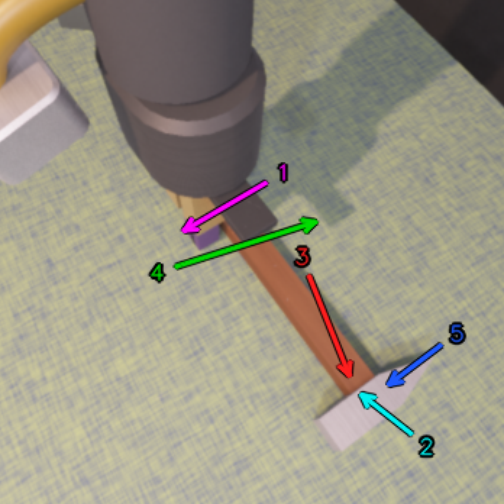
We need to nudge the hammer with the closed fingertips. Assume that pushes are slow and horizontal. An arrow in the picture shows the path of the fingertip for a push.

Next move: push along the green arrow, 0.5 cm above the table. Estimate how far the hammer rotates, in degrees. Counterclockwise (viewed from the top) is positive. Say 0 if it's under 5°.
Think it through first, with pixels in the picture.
The push goes from [176, 266] to [315, 222].
In the picture, it goes mostly right.
The center of mass is at [355, 385].
The push's line passes above the center of mass.
Pushing right, above the center of mass, turns it clockwise.
Answer: -32
